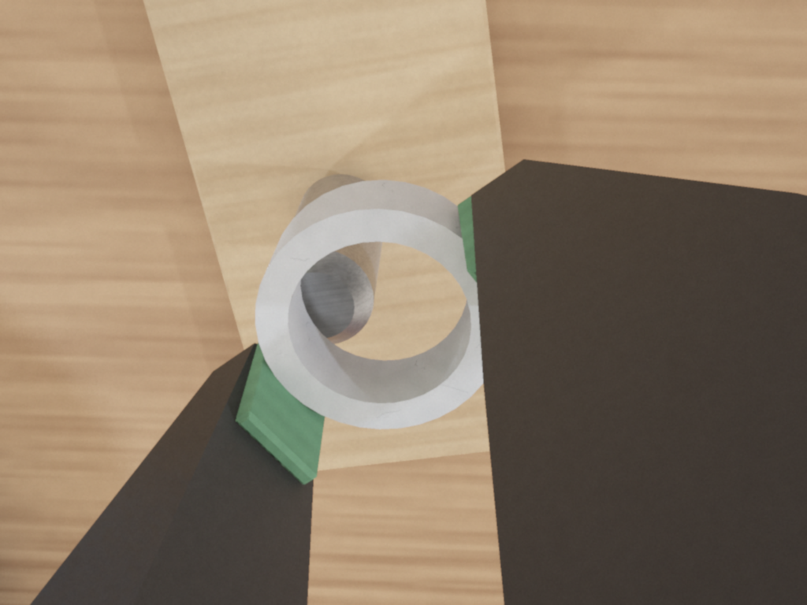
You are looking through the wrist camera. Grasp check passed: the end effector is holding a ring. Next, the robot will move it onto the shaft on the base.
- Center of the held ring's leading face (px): (383, 288)
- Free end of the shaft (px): (317, 306)
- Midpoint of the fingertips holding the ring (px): (388, 303)
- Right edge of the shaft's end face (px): (353, 313)
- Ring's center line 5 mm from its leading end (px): (381, 309)
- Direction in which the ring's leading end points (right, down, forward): [0.03, -0.45, 0.89]
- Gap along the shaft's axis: 1 mm
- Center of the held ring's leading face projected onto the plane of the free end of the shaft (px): (384, 282)
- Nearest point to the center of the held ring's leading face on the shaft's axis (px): (315, 312)
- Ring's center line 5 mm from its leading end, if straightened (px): (381, 309)

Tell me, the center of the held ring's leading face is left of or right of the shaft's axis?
Right

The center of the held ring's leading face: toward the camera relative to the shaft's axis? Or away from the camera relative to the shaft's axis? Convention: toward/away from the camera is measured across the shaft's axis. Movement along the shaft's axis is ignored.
Toward

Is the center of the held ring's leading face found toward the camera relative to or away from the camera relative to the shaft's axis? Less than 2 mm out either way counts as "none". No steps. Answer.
Toward
